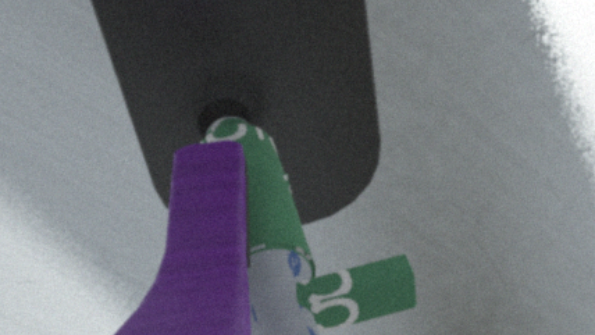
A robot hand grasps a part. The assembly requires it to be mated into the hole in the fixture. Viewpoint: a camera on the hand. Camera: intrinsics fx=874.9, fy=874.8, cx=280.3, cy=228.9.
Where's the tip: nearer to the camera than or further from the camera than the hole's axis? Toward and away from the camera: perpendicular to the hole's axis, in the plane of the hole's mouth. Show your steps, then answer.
Tip at (229, 135), hole at (224, 122)
Gap along the axis ≈ 1.4 mm
Pushed straight in, it lands at (228, 129)
Its miss has a component of 7.9 px further from the camera
Scale that way ≈ 6.57 px/mm
Offset = 7.9 / 6.57 = 1.2 mm
Answer: Further
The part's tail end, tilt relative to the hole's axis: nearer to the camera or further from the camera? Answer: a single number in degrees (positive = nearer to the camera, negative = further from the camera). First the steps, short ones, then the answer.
Tip at (229, 135)
30 mm back along its center line: (276, 306)
If it were straight, that would be at (250, 304)
The difference has a component of 6.9 px further from the camera
At about 6.92 px/mm, that's 6.9 / 6.92 = 1.0 mm
Its tail end leans asin(1.0 / 30) = 2° that way, so its tip points nearer to the camera
Answer: -2
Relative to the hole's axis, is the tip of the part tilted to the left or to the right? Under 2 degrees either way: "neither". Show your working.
Tip at (229, 135)
30 mm back along its center line: (276, 306)
If it were straight, that would be at (250, 304)
The difference has a component of 25.7 px to the right
At about 9.88 px/mm, that's 25.7 / 9.88 = 2.6 mm
Its tail end leans asin(2.6 / 30) = 5° that way, so its tip points to the left
Answer: Left
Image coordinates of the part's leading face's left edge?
(205, 139)
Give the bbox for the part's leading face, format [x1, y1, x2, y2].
[205, 115, 252, 155]
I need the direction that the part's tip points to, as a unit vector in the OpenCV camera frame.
[-0.20, -0.66, 0.73]
